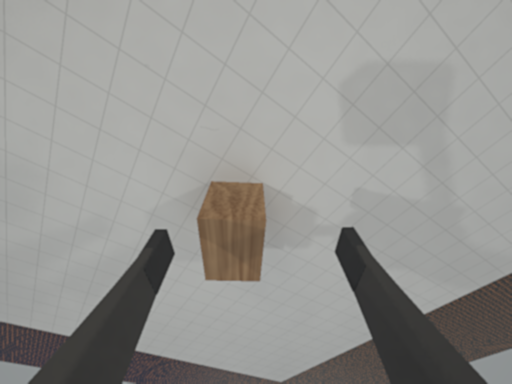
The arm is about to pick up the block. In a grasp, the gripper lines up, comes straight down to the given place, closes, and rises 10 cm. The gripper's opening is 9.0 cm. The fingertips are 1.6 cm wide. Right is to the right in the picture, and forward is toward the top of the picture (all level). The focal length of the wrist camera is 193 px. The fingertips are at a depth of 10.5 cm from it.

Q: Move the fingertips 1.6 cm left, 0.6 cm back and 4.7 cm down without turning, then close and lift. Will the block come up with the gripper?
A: Yes

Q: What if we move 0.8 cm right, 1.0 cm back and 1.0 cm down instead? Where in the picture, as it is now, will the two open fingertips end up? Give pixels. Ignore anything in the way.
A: [194, 240] and [341, 238]

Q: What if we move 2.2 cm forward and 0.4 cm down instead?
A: [164, 204] and [344, 203]
